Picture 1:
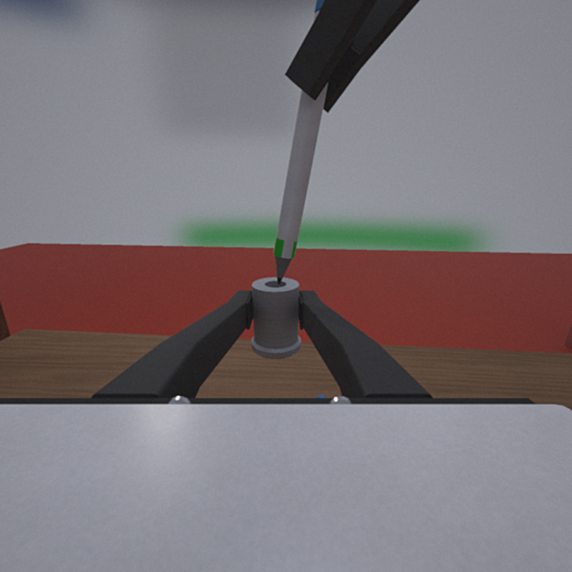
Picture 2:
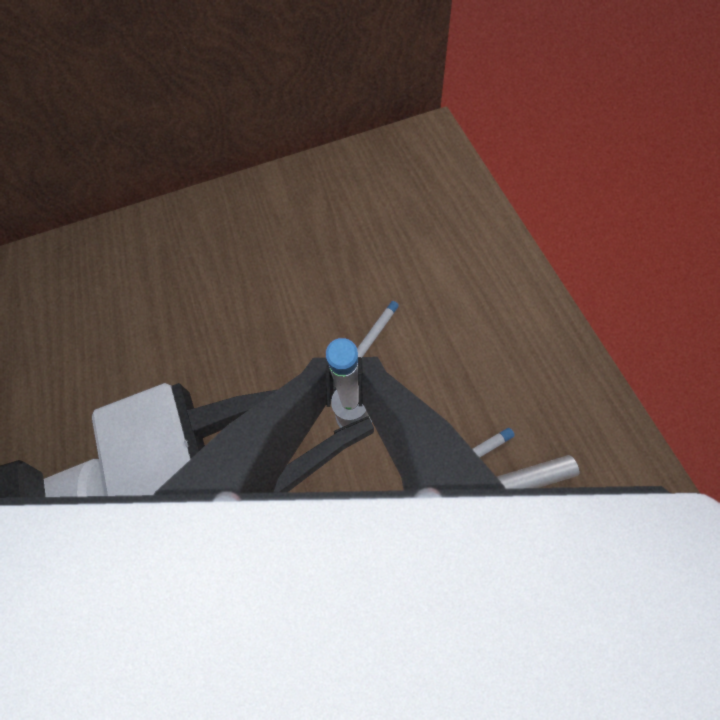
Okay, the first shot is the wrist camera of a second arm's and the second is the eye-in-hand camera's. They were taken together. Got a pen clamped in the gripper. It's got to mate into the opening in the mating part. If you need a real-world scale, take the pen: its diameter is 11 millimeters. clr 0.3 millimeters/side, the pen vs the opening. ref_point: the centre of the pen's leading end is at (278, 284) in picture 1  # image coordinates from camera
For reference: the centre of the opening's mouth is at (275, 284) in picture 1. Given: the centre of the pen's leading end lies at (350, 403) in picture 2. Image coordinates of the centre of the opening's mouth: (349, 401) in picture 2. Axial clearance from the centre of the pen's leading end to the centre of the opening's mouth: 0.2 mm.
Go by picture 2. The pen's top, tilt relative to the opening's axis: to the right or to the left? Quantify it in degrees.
1° right

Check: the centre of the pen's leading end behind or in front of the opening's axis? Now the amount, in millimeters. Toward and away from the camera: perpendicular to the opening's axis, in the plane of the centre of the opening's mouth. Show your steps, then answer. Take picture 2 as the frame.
Picture 2: bottom at (350, 403), opening at (349, 401)
Picture 1: bottom at (278, 284), opening at (275, 284)
Let g be the gap along the axis, d the offset away from picture 2's camera, and s the offset to the right in picture 2
s ≈ -0.4 mm
In picture 2 it looks -1.5 mm out along the axis: 0.31 g + 0.95 d = -1.5
In picture 1 it looks 0.0 mm out along the axis: 0.95 g + 0.04 d + 0.3 s = 0.0
Solving: g = 0.2 mm, d = -1.6 mm
Final answer: 1.6 mm in front

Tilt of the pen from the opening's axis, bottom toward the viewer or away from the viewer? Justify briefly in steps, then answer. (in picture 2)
If it were straight, the pen would be seen about 18° from end-on
It's seen about 8° from end-on
Its top leans 18 - 8 = 10° toward the viewer, so its bottom points away from the viewer
Final answer: Away
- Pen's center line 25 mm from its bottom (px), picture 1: (287, 237)
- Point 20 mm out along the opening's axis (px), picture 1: (275, 246)
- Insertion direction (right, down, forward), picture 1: [0.00, 0.95, 0.31]
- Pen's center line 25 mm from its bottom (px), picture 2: (349, 398)
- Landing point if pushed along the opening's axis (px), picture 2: (350, 403)
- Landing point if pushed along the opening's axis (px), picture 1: (278, 284)
